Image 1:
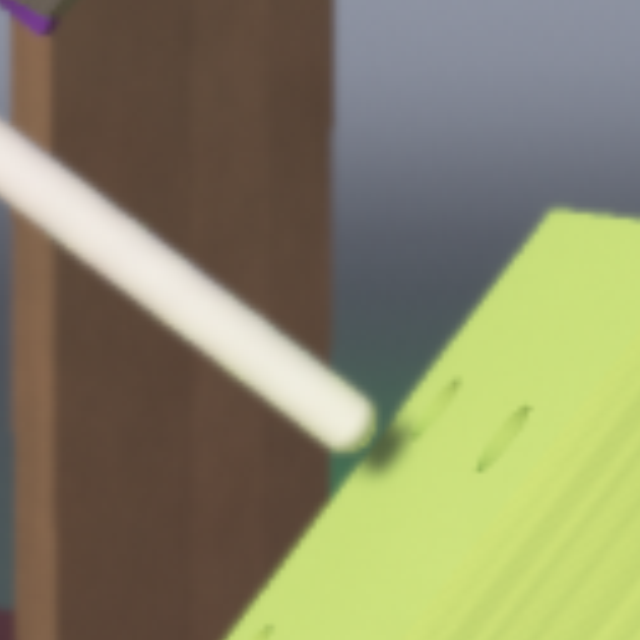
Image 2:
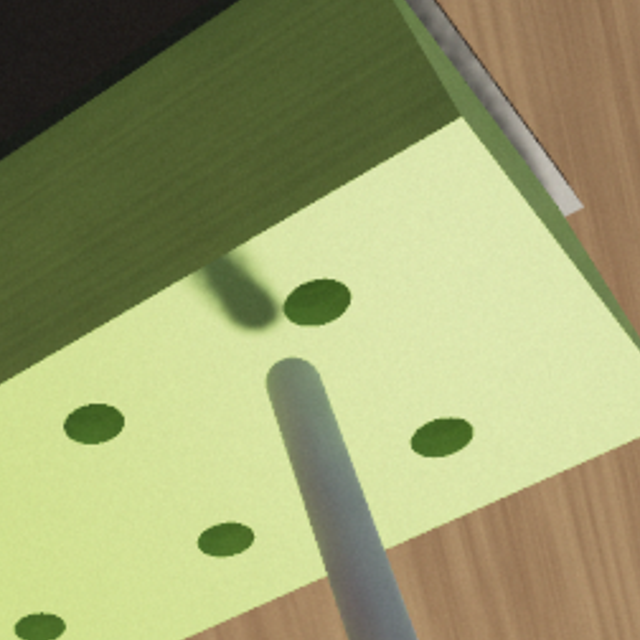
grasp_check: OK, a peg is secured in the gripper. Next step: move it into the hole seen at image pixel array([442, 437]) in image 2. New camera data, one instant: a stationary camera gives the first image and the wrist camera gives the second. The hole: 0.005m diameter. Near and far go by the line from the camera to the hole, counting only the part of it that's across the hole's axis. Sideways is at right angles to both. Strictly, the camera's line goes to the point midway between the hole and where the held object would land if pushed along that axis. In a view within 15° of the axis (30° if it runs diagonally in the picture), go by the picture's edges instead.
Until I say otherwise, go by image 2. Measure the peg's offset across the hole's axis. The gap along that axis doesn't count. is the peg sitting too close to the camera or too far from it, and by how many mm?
too close to the camera, 17 mm
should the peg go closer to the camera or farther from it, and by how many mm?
farther from the camera, 17 mm
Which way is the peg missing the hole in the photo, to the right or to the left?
It's missing it to the left.
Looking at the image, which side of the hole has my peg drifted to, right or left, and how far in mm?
Left, 9 mm
